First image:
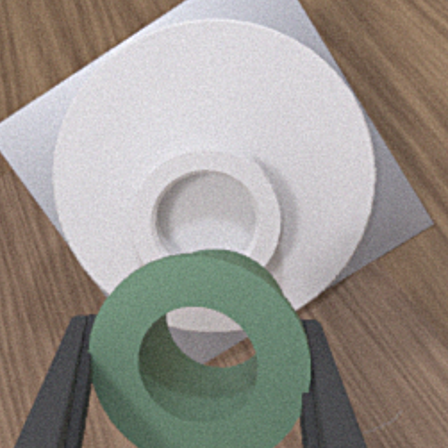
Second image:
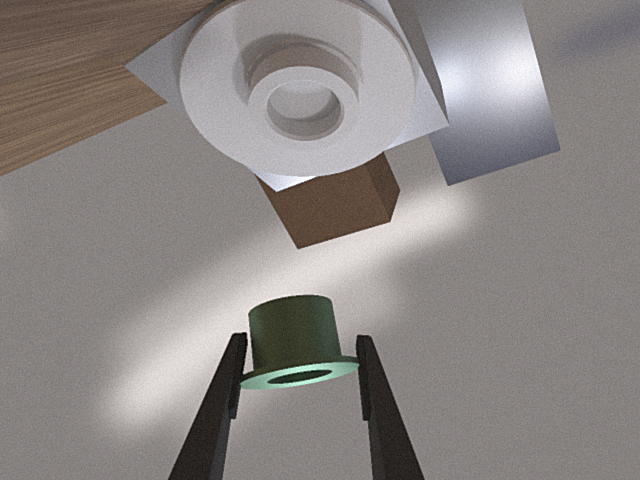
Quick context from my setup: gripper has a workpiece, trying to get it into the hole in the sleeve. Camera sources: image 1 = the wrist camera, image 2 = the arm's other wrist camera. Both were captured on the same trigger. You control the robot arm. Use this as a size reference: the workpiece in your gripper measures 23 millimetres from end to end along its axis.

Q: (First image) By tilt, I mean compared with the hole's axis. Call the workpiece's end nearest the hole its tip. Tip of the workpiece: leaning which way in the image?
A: Right

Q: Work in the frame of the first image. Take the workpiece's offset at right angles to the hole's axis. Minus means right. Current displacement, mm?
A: -2.6 mm

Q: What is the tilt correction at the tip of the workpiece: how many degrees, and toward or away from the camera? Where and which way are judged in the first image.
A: 3.3° toward the camera

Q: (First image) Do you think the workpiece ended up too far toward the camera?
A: Yes

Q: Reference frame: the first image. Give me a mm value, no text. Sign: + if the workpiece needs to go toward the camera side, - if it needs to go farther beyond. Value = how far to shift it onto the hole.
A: -6.8

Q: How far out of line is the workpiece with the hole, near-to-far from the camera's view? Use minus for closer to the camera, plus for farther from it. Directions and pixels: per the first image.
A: -6.8 mm
